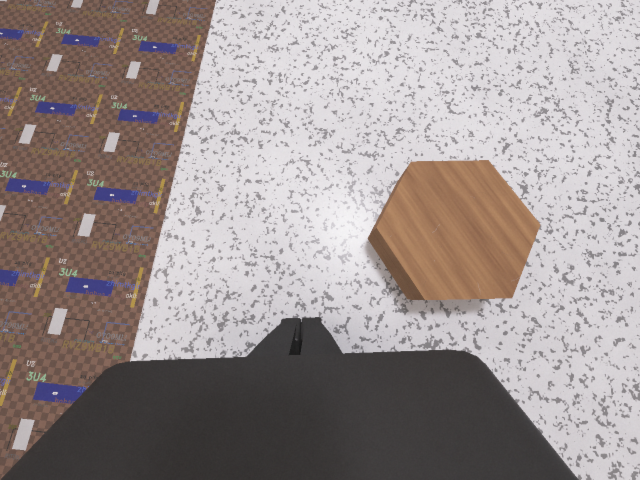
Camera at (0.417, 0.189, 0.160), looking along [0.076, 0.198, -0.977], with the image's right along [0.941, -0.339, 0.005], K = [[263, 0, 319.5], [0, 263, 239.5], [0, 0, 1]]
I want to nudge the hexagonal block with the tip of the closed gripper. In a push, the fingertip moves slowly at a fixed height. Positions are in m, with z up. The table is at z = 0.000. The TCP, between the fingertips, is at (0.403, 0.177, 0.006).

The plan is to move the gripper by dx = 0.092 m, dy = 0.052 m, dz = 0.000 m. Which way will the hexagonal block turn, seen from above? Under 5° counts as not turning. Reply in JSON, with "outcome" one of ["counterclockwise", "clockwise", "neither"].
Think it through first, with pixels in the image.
The push goes from (301, 326) to (413, 191).
In the image, it goes mostly up.
The center of mass is at (446, 232). Projected to the push's height, it's at (440, 235).
The push's line passes left of the center of mass.
Pushing up, left of the center of mass, turns it clockwise.
Answer: {"outcome": "clockwise"}
